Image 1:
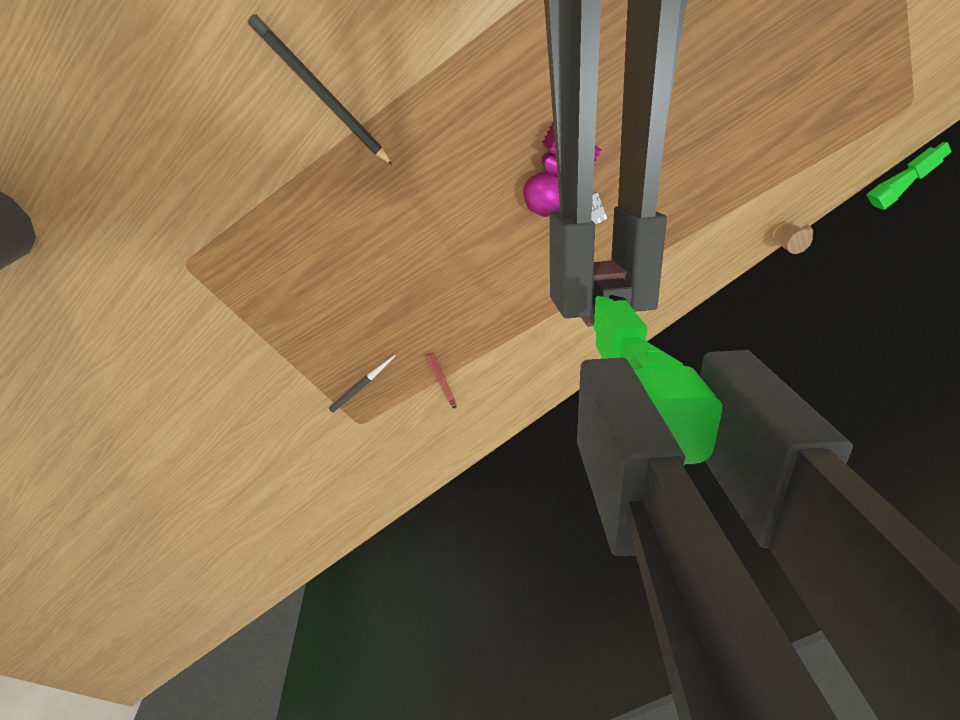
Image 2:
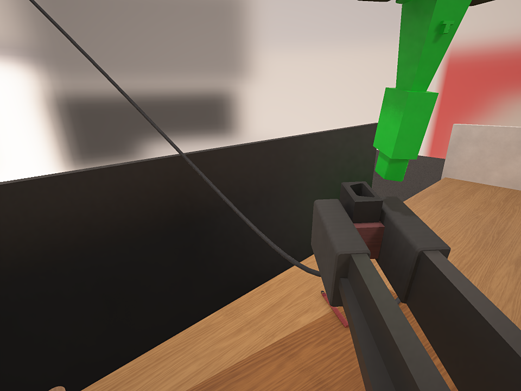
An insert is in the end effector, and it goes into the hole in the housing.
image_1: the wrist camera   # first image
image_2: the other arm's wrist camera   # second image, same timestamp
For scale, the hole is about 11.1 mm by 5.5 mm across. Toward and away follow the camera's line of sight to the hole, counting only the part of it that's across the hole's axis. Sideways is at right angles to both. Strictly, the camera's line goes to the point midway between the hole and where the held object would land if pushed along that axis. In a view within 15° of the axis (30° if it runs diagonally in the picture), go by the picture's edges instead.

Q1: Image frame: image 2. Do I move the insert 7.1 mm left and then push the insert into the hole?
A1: No. Tilt the insert's tail end 4 deg left and 2 deg closer to the camera, pivoting on its tip. Then make that move, and guide it straight in.
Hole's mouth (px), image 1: (616, 311)
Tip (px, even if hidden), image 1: (603, 312)
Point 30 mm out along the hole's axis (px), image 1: (657, 355)
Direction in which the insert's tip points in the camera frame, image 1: [-0.02, -0.48, 0.88]
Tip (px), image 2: (386, 175)
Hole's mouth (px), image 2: (360, 190)
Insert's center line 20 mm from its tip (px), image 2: (404, 111)
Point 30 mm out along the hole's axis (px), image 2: (375, 98)
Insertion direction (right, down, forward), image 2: [0.03, 0.89, 0.46]
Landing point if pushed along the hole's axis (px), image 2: (383, 193)
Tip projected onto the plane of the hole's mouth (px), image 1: (596, 304)
